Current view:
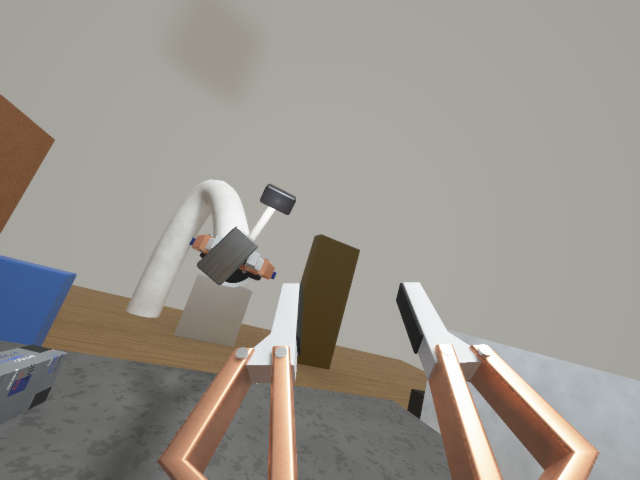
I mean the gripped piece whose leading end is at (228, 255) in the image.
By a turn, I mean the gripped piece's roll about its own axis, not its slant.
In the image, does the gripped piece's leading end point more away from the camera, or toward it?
Toward
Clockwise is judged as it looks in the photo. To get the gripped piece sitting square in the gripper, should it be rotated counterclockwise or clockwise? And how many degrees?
19 deg counterclockwise
